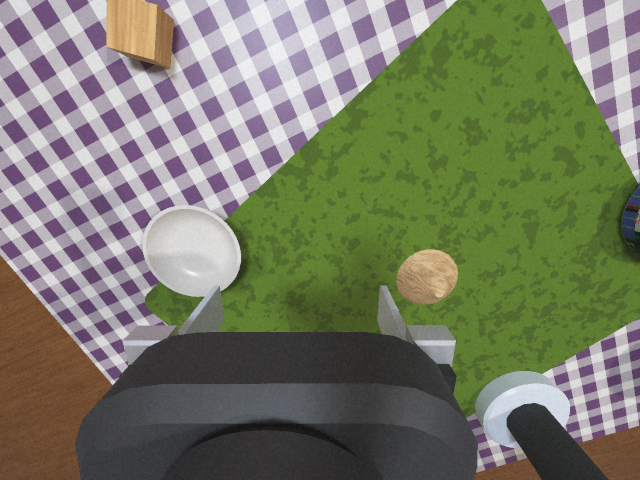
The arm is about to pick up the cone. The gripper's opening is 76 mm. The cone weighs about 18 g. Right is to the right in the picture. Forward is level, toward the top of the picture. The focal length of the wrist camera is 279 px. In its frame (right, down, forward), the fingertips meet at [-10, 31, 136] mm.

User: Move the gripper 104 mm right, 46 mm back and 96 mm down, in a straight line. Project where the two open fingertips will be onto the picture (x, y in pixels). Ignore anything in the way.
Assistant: [385, 292] and [473, 292]

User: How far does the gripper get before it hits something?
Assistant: All the way
